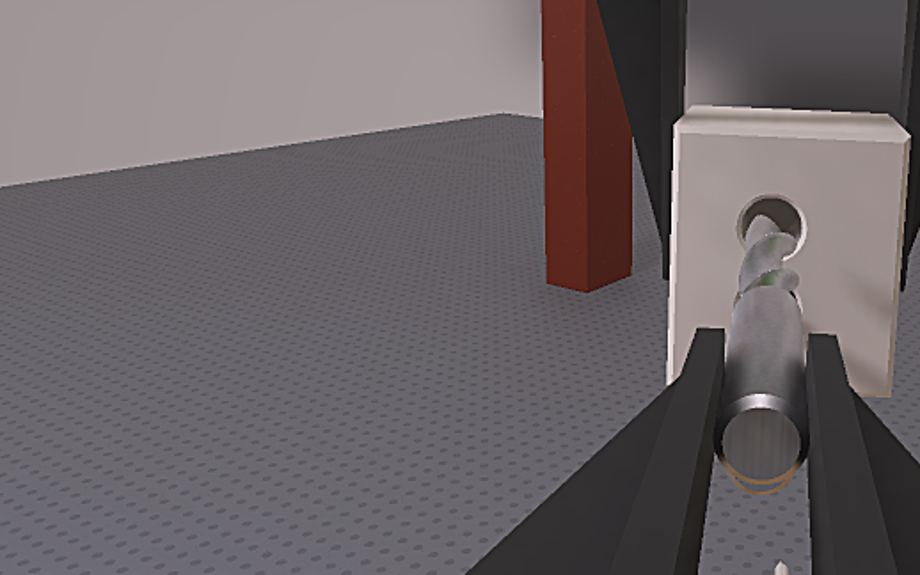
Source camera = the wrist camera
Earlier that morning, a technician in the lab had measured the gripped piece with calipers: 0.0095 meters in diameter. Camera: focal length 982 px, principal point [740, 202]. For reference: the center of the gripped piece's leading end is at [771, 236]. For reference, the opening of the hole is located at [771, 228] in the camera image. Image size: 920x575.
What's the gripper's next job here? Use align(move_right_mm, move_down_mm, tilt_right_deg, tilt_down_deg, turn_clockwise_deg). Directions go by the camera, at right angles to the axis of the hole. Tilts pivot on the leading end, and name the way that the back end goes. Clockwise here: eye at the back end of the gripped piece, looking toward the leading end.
align(0.0, 0.0, 0, 0, 0)
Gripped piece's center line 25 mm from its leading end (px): [769, 270]
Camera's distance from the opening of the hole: 19.1 cm
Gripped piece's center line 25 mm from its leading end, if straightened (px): [769, 270]
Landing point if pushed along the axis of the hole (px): [771, 228]
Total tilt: 0.0 degrees
